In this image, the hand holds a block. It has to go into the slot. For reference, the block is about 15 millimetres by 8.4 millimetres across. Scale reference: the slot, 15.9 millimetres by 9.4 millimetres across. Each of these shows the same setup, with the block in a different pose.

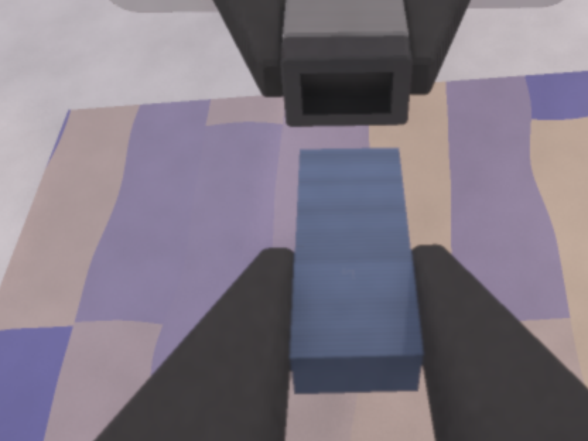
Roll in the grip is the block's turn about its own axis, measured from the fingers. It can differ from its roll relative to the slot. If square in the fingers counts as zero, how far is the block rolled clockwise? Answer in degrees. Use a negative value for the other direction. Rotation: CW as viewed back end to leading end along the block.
0

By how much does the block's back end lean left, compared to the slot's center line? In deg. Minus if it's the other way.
0

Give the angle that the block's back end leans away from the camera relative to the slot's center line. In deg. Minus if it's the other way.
0

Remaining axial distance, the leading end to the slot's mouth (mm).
18.2 mm

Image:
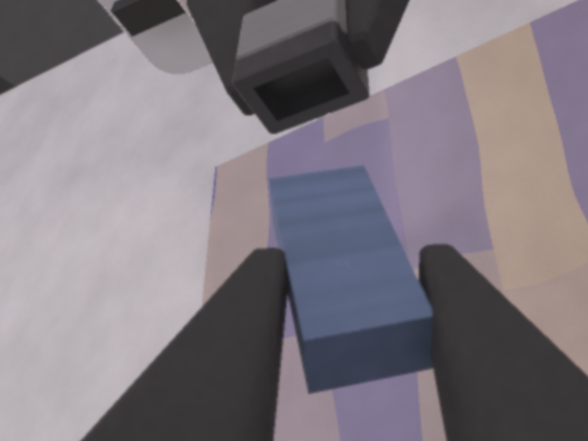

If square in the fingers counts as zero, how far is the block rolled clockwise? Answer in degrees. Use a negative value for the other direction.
-1

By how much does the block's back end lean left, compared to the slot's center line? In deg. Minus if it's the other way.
-10

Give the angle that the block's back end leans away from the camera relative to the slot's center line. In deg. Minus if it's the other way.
-15

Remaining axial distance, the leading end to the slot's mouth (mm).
27.9 mm
